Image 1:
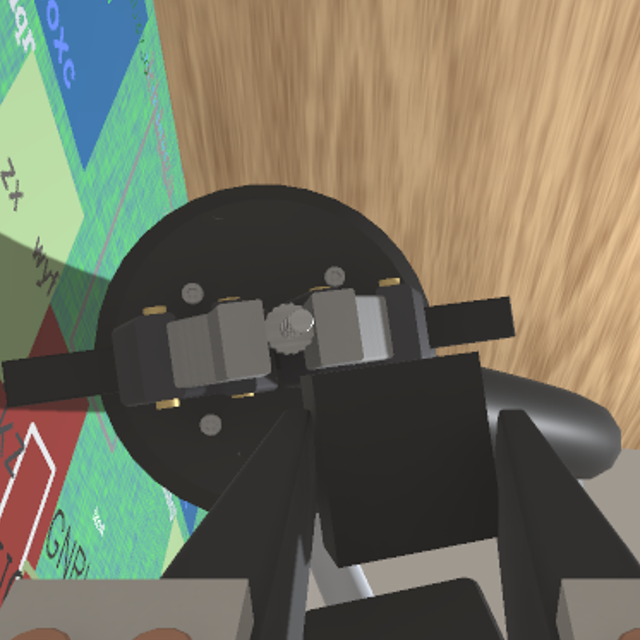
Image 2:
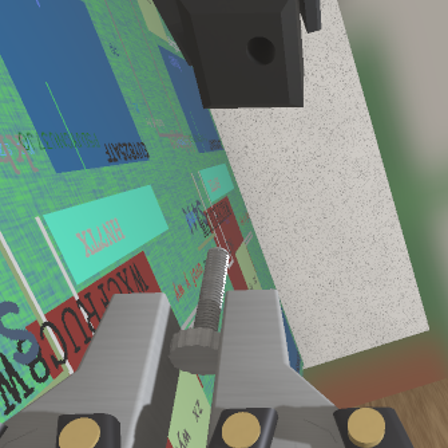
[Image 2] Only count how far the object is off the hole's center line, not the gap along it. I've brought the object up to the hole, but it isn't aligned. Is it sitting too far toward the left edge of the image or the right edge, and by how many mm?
The left edge, 2.7 mm
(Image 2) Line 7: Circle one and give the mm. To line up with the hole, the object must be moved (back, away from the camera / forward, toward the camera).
Forward, toward the camera, 23.4 mm
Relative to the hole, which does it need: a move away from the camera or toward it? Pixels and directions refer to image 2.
toward
